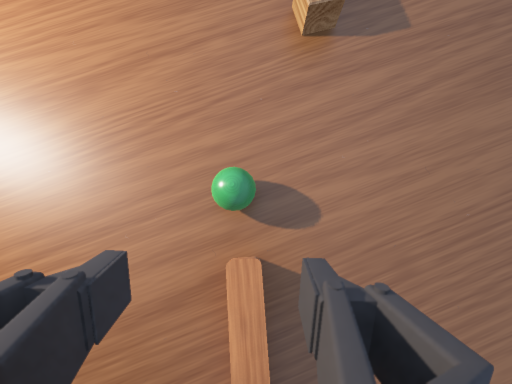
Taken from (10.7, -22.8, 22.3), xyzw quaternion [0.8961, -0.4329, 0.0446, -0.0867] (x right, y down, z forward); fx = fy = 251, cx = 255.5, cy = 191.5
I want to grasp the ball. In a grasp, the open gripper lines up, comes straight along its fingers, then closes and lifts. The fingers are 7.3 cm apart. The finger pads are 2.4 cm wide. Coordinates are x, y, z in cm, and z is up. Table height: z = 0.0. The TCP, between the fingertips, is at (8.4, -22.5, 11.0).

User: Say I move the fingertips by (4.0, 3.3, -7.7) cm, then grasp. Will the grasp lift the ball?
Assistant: No

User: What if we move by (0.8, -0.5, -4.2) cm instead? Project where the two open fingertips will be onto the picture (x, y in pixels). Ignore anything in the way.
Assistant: (179, 261) and (301, 266)

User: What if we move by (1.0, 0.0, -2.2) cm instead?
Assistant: (164, 254) and (304, 259)

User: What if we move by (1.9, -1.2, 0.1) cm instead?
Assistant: (181, 258) and (350, 264)
